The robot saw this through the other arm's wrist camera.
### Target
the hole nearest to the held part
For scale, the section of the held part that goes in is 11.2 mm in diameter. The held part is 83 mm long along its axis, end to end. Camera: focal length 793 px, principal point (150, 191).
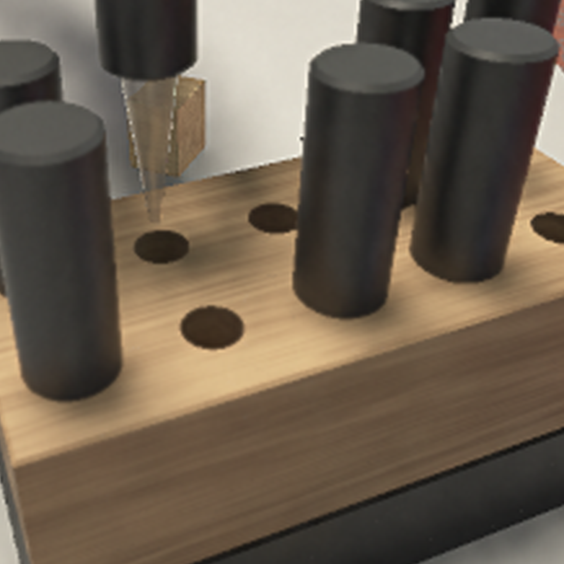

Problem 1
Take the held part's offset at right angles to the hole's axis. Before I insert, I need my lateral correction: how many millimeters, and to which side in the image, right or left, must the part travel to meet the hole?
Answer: 1.1 mm, right
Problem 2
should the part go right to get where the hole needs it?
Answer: yes
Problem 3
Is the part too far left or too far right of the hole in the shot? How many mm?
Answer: Left, 1.1 mm
